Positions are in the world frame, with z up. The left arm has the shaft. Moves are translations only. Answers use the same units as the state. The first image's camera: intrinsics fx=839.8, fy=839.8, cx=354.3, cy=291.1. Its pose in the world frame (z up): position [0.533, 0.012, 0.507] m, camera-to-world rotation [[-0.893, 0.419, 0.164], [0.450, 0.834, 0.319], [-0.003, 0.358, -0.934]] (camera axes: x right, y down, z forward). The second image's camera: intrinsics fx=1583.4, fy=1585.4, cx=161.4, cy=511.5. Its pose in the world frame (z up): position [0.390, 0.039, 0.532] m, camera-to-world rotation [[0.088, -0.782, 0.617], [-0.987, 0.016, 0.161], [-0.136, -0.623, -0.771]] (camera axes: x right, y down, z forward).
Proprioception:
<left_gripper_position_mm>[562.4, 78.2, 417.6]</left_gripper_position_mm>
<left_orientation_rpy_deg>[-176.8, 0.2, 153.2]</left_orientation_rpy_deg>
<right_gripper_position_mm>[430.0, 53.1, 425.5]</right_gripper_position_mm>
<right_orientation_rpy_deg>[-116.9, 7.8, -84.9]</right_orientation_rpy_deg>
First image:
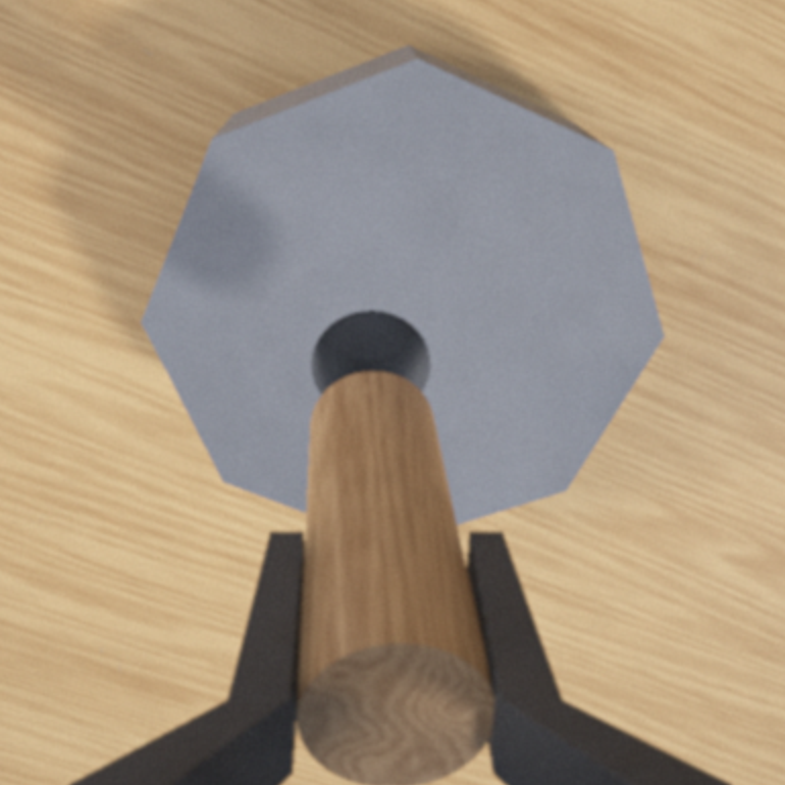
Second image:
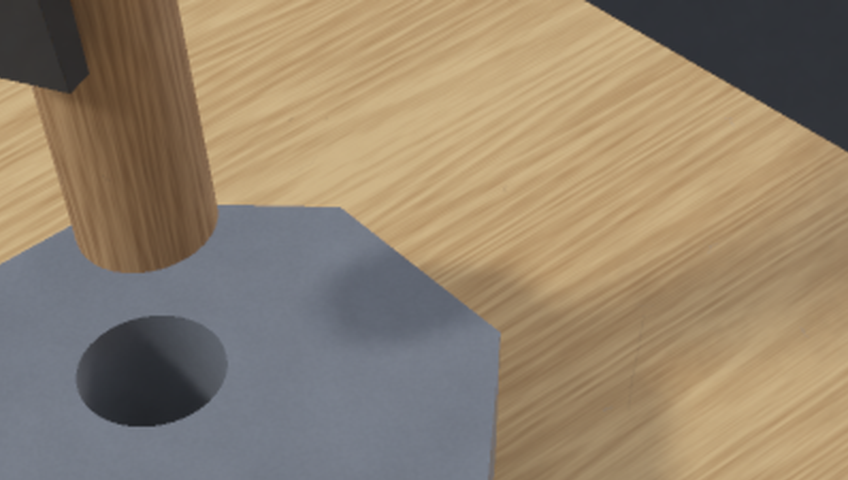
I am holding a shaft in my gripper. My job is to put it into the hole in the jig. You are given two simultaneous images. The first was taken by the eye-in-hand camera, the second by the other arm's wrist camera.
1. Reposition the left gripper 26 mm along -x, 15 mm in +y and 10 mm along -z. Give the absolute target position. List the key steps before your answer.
Now at [562.4, 78.2, 417.6]
Move by [-26.0, 15.0, -10.0]
x: 562.4 - 26.0 = 536.4
y: 78.2 + 15.0 = 93.2
z: 417.6 - 10.0 = 407.6
So: [536.4, 93.2, 407.6]
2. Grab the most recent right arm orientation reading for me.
[-116.9, 7.8, -84.9]
